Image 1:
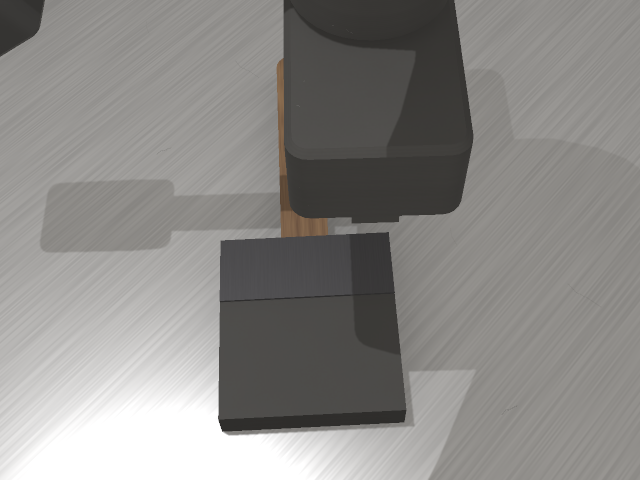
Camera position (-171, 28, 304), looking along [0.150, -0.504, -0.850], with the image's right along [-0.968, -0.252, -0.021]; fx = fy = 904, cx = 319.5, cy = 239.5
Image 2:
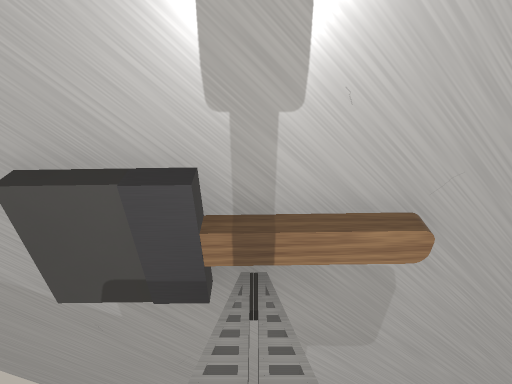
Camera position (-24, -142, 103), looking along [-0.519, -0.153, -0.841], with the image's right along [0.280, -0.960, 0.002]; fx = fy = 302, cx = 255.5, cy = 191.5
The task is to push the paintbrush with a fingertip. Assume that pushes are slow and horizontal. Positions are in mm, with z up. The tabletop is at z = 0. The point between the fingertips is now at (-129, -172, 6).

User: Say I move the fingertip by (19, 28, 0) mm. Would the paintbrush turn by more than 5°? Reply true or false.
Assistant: true
